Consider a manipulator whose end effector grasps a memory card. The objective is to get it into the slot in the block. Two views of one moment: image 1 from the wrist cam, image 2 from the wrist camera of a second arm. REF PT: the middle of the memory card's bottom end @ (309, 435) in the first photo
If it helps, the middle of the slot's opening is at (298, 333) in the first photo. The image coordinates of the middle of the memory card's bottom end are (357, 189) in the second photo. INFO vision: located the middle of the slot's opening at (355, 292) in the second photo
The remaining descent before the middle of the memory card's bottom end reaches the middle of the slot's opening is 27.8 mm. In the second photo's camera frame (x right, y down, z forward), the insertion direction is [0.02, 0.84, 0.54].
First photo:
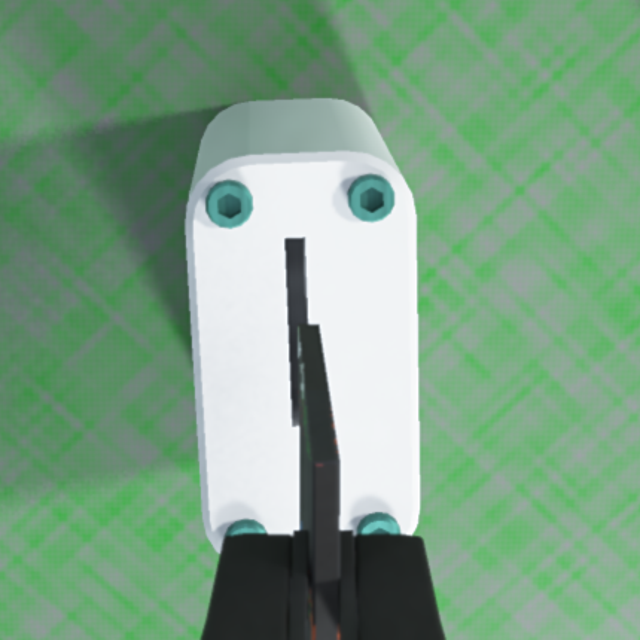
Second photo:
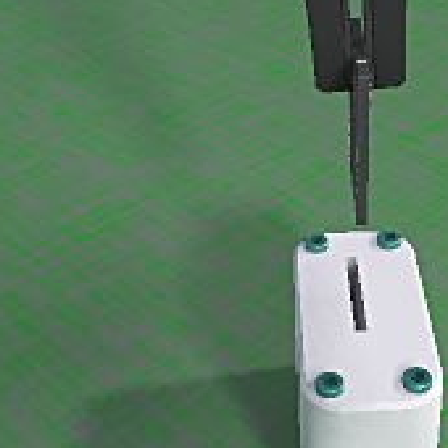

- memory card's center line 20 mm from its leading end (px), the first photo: (318, 530)
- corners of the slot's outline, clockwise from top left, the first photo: (284, 237), (305, 236), (312, 426), (291, 427)
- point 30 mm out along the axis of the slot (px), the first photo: (308, 434)
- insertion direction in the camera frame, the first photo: [-0.05, -0.24, 0.97]
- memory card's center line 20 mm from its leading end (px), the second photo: (358, 102)
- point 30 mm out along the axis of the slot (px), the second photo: (356, 177)
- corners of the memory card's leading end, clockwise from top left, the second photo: (349, 157), (359, 157), (367, 225), (356, 226)
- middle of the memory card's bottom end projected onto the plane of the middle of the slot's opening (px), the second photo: (356, 295)
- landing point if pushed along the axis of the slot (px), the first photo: (299, 342)

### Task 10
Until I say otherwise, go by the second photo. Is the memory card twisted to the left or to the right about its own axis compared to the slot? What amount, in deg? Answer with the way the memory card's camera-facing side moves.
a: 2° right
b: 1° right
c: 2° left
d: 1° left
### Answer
c

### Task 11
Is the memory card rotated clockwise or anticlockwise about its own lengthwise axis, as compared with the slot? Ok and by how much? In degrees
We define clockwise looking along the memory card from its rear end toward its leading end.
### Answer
2° clockwise

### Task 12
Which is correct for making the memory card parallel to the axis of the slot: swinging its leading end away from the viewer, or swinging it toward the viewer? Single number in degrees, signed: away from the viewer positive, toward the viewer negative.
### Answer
0

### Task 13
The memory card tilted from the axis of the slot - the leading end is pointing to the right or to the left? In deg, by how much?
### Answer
0°

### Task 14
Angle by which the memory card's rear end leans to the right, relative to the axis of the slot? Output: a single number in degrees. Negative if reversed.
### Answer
0

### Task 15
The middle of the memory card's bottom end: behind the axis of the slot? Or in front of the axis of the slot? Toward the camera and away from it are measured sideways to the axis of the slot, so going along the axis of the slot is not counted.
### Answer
in front

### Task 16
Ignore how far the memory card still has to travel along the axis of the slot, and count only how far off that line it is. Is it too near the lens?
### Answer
Yes
